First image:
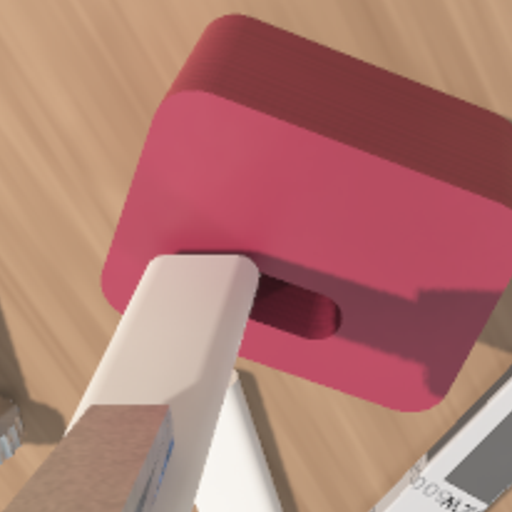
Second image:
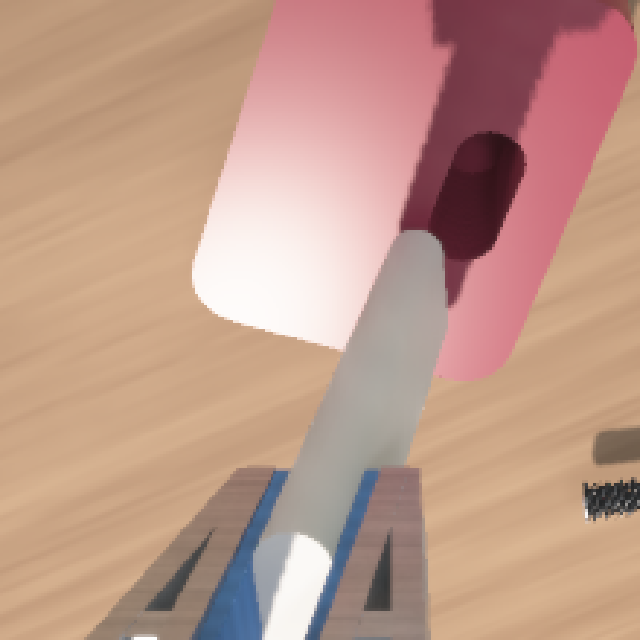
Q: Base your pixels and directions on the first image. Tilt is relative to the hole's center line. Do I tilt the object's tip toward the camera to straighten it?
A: Yes.
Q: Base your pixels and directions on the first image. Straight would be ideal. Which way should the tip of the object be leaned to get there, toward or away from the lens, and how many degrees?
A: Toward the lens, 6°
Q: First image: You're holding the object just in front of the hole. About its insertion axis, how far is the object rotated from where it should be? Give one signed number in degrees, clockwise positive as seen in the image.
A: -23°
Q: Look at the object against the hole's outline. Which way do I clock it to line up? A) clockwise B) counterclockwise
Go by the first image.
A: A
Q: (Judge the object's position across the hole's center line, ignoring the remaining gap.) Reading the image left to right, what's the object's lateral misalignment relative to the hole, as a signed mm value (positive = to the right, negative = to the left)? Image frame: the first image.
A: -15.1 mm
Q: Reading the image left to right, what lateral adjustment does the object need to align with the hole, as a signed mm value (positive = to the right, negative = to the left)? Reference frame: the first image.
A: +15.1 mm
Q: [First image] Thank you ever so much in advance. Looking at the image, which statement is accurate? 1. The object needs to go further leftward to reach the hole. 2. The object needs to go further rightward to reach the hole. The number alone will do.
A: 2
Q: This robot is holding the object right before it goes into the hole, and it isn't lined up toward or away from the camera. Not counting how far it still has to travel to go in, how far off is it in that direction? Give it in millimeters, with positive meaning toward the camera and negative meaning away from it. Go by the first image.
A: +4.3 mm
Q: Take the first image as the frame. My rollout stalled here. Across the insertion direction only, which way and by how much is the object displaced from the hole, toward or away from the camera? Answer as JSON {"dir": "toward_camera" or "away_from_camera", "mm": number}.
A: {"dir": "toward_camera", "mm": 4.3}
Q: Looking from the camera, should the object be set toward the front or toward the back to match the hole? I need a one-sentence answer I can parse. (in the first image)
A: It should be set toward the back.
